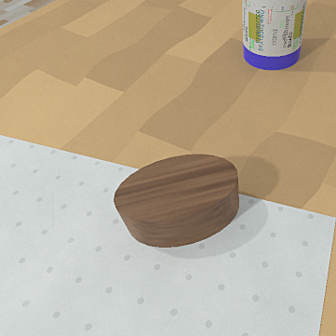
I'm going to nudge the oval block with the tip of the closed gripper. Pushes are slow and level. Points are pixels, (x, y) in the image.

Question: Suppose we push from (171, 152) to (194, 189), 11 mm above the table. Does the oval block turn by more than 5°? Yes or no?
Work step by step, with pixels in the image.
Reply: In the image, it goes mostly down.
The center of mass is at (181, 200). Projected to the push's height, it's at (182, 204).
The push's line passes right of the center of mass.
Pushing down, right of the center of mass, turns it clockwise.
Answer: Yes
